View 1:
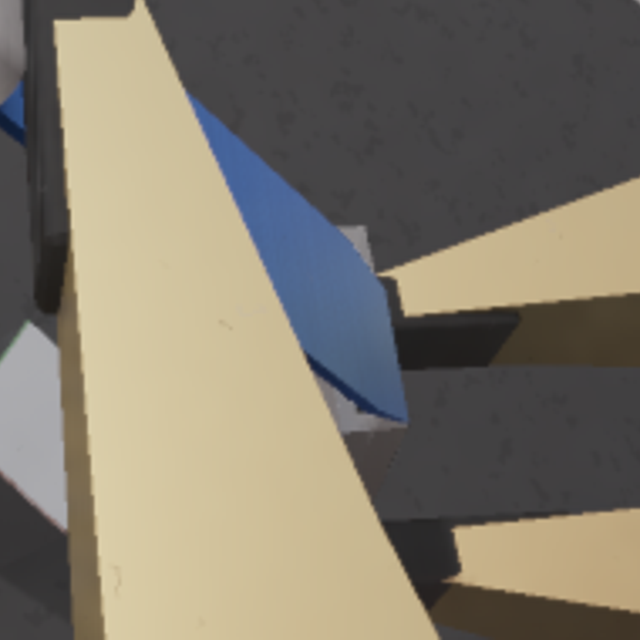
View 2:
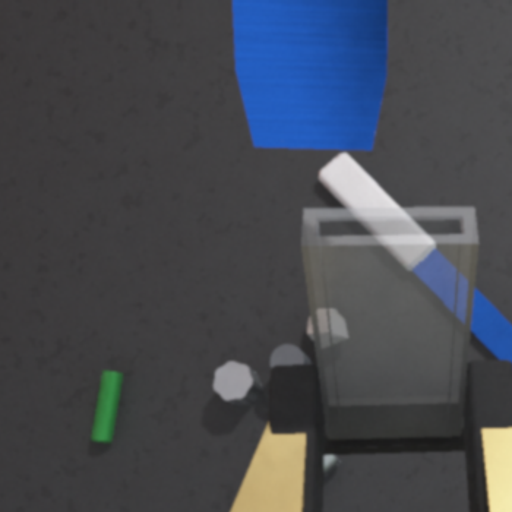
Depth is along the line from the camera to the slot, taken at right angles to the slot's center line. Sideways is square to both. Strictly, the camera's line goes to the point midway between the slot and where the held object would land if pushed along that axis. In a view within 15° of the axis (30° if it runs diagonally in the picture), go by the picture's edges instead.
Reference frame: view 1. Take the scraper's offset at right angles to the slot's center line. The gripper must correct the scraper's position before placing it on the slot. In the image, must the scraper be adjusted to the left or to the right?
To the left
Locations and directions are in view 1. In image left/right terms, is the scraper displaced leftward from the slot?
No
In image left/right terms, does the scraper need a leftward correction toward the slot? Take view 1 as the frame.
Yes
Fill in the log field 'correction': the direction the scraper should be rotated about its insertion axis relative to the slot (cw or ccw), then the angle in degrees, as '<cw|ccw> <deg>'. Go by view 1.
ccw 2.1
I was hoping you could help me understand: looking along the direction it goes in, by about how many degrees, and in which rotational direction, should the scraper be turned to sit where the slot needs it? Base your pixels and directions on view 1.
2.1° counterclockwise
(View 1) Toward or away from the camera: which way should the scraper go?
Away from the camera
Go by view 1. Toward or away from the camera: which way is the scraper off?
Toward the camera
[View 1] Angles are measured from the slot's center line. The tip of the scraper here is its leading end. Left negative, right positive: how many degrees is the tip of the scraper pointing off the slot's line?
28.5°
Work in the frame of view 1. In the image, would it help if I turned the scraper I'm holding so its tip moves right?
No
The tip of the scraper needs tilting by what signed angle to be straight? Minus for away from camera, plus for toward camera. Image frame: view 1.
+16.6°
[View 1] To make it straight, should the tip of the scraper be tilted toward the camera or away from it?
The tip should be tilted 16.6° toward the camera.
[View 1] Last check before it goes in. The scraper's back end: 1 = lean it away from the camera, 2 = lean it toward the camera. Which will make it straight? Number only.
1
